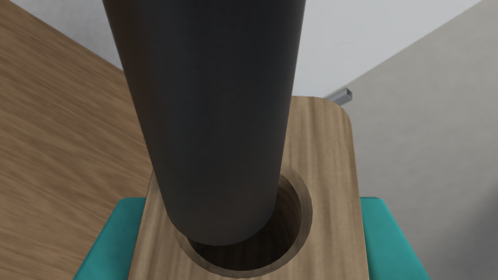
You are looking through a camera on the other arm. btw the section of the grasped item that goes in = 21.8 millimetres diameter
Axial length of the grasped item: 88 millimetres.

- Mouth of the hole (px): (241, 206)
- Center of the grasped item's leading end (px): (220, 192)
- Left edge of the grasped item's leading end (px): (164, 196)
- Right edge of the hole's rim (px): (301, 201)
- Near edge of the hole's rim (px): (247, 267)
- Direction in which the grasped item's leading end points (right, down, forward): [-0.02, 0.61, 0.79]
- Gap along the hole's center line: 5.3 mm
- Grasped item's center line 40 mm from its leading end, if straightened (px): (200, 26)
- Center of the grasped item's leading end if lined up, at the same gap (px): (241, 194)
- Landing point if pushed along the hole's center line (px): (222, 204)
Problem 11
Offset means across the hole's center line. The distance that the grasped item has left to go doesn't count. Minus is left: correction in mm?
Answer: 4.0 mm
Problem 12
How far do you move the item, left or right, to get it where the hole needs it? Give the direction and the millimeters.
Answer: 4.0 mm right
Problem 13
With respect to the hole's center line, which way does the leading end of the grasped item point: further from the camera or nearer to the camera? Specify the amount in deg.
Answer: Nearer, 2 deg
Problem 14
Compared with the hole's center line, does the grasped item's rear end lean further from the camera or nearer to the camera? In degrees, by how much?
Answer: Further, 2 deg
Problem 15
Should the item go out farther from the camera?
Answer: No
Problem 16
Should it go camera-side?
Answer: Yes.
